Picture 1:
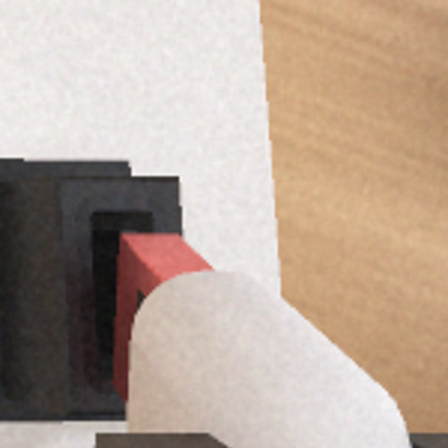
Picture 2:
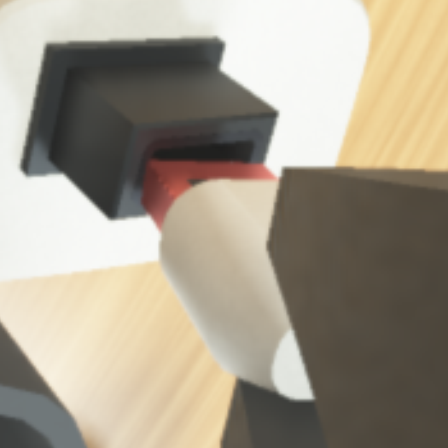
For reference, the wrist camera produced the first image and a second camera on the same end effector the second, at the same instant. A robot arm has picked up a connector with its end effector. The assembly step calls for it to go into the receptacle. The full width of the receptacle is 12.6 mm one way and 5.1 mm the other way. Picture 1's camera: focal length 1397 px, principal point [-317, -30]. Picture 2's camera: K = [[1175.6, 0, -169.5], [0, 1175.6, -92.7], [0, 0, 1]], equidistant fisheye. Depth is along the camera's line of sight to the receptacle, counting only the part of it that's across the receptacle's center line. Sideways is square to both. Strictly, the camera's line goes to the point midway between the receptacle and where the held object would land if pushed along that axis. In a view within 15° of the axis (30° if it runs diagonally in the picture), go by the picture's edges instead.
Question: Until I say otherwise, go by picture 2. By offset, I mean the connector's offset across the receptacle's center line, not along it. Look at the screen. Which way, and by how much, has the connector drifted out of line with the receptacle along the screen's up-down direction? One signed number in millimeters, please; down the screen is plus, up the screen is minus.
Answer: +0.9 mm
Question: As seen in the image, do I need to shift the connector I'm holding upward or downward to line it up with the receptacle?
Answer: upward
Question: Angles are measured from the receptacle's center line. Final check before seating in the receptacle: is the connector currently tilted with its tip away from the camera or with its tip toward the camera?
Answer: It is tilted with its tip 20° away from the camera.
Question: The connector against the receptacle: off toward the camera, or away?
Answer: toward the camera
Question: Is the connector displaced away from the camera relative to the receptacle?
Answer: No
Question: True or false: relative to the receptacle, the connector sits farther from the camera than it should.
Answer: False
